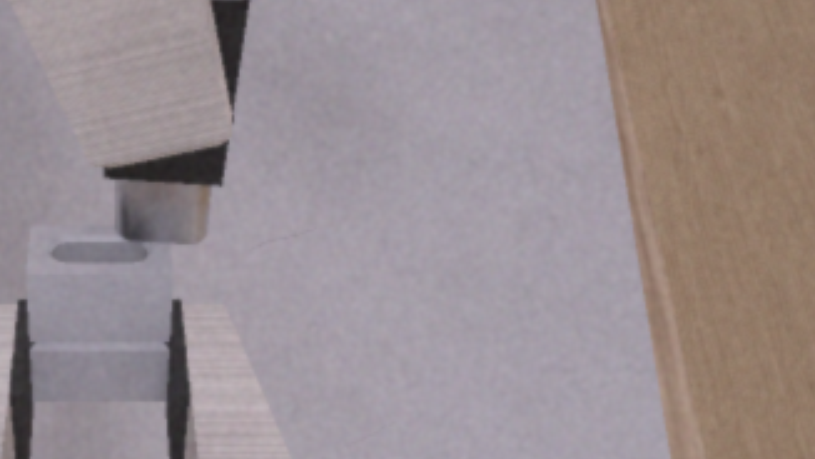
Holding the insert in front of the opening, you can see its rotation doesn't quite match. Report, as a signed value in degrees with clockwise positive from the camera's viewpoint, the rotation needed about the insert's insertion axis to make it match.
-6.5 degrees
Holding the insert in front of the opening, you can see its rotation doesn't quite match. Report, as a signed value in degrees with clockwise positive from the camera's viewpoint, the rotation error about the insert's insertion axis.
+6.5 degrees
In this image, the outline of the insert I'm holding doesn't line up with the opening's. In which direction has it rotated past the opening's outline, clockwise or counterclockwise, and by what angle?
Clockwise, 6.5°.
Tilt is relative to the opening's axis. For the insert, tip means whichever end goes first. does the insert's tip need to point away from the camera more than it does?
no
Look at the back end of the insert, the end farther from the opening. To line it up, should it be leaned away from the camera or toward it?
Away
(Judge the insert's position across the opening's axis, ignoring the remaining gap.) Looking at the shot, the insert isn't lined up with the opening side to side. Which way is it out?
Right
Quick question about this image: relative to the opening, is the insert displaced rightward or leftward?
It's displaced rightward.
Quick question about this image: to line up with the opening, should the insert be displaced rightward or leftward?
It should be displaced leftward.
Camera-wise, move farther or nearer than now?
Nearer
